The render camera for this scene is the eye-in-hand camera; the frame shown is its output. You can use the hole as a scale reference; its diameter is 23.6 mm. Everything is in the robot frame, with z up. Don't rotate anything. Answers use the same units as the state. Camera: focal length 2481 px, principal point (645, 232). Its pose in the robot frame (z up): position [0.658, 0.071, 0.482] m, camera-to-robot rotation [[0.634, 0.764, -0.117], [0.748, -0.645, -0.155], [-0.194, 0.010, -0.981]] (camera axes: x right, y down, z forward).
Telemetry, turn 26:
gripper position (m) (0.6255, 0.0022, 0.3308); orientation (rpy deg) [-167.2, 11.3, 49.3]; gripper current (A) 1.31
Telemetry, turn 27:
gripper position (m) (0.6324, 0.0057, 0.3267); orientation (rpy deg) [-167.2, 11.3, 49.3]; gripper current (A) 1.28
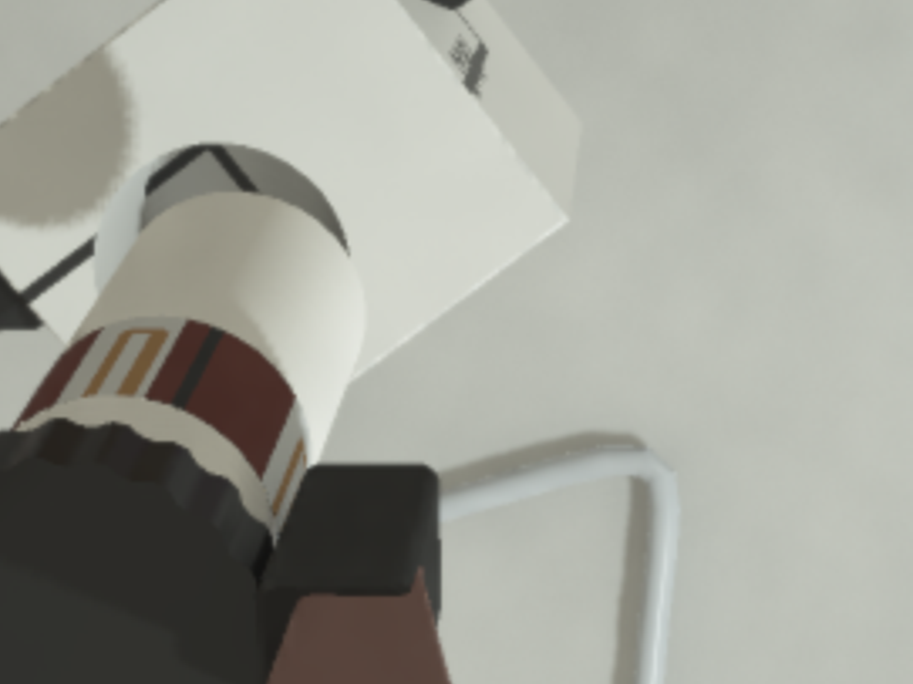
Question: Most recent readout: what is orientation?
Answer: [-167.2, 11.3, 49.3]
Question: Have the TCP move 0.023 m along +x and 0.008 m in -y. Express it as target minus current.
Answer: (0.0230, -0.0080, 0.0000)
